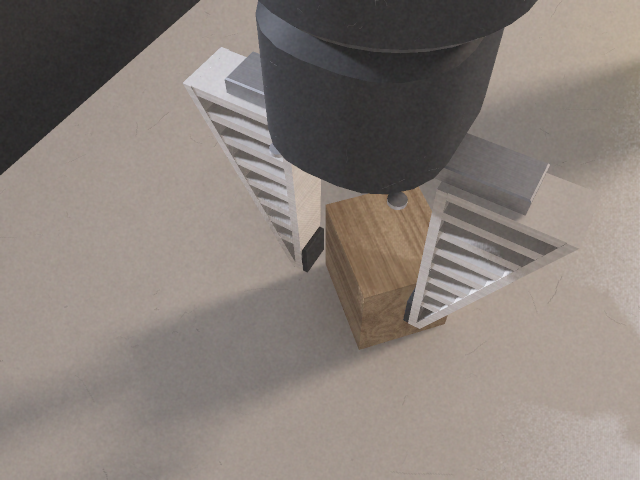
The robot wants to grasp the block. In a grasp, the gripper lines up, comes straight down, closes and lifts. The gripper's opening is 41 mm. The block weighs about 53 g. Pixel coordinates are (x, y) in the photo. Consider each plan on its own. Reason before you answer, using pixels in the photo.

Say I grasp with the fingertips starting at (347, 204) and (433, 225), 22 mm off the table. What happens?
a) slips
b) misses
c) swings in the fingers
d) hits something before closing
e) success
Way in: clear.
The fingers overlap it by 24 mm from their tips.
They meet a corner or a slope.
That's too steep for friction to hold.
Answer: a

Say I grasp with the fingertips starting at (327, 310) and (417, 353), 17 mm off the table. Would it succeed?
Way in: clear.
The fingers overlap it by 29 mm from their tips.
They meet a corner or a slope.
That's too steep for friction to hold.
Answer: No
